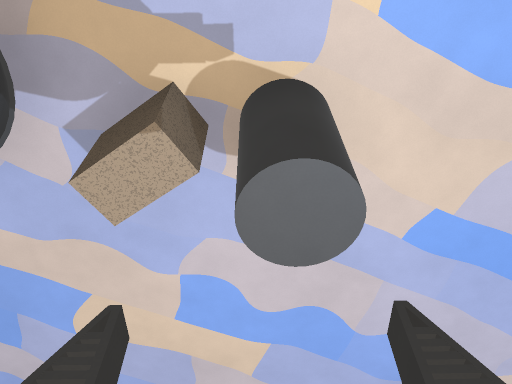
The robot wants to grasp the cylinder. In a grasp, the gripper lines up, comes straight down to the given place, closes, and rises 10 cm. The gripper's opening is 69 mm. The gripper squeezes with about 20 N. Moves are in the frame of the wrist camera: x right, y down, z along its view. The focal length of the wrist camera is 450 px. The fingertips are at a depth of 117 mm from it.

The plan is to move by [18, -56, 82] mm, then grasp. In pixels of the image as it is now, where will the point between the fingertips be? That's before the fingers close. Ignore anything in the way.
[298, 140]

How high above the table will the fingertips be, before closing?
88 mm

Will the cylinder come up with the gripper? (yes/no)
no

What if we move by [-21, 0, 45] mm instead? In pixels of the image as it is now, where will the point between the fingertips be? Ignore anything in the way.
[198, 284]

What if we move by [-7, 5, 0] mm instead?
[231, 340]

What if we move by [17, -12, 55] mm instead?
[302, 247]
